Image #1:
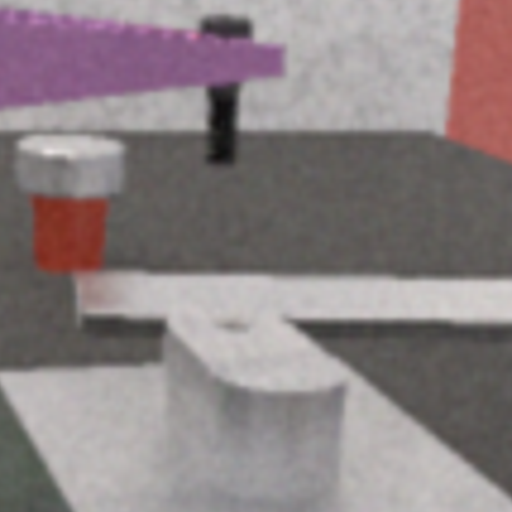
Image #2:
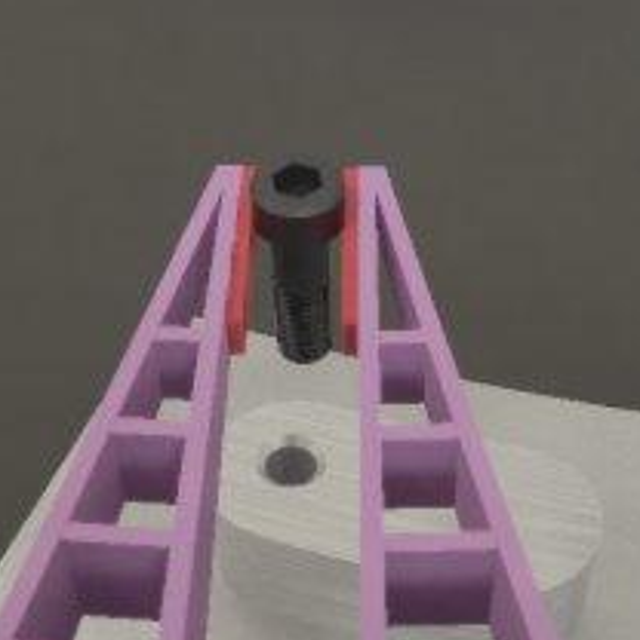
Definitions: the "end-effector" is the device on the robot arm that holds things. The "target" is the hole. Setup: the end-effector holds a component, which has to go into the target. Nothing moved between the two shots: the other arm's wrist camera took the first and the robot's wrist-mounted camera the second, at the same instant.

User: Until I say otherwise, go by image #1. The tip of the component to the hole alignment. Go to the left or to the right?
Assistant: Right

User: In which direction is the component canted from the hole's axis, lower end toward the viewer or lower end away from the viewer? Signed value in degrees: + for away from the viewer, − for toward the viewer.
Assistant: 0.5

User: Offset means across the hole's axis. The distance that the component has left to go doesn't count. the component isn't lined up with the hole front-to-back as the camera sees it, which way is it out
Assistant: forward, toward the camera

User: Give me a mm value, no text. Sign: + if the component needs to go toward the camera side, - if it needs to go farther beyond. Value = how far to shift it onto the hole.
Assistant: -6

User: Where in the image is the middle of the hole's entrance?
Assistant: (233, 323)

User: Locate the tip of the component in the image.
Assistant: (220, 163)

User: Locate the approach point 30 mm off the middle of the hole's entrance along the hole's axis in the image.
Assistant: (242, 160)

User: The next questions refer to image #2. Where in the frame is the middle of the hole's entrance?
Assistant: (290, 460)

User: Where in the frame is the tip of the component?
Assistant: (304, 345)

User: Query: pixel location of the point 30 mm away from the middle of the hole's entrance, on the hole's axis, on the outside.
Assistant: (281, 303)

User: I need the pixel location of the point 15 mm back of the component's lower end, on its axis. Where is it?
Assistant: (300, 250)

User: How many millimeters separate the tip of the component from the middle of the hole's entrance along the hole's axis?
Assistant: 30 mm

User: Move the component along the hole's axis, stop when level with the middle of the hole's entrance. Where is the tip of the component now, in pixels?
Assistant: (312, 502)

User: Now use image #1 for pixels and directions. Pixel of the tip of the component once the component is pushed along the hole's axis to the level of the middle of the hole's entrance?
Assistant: (212, 331)

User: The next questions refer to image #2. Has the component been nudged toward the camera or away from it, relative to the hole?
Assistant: Toward it

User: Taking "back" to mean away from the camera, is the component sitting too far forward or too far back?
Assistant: too far forward

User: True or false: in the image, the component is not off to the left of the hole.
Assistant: True

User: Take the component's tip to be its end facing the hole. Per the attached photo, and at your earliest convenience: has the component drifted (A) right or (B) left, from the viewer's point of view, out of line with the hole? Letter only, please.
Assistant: A
